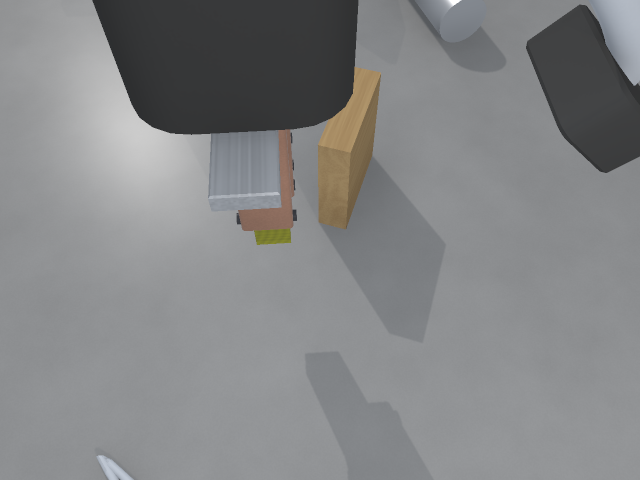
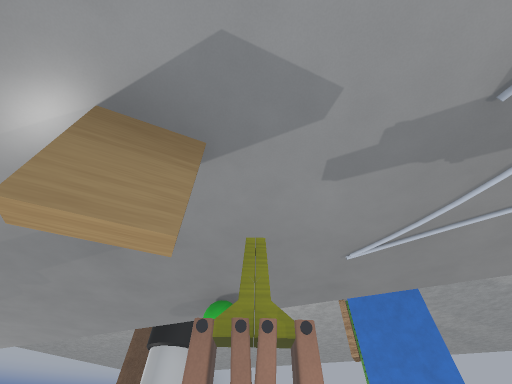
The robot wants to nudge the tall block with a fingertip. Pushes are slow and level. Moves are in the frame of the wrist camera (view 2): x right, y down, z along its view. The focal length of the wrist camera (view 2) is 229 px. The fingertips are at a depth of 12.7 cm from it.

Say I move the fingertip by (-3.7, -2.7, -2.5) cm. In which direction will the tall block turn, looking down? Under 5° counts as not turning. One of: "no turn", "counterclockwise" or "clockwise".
counterclockwise

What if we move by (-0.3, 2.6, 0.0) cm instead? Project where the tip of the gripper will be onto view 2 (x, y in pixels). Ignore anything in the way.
(250, 292)

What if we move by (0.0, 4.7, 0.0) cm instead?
(255, 331)

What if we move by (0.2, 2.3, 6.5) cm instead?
(258, 255)

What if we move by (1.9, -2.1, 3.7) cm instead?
(282, 203)

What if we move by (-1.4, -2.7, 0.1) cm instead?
(231, 196)

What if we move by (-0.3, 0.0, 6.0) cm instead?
(251, 228)

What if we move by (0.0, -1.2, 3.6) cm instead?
(255, 217)

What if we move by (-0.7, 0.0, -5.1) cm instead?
(233, 282)
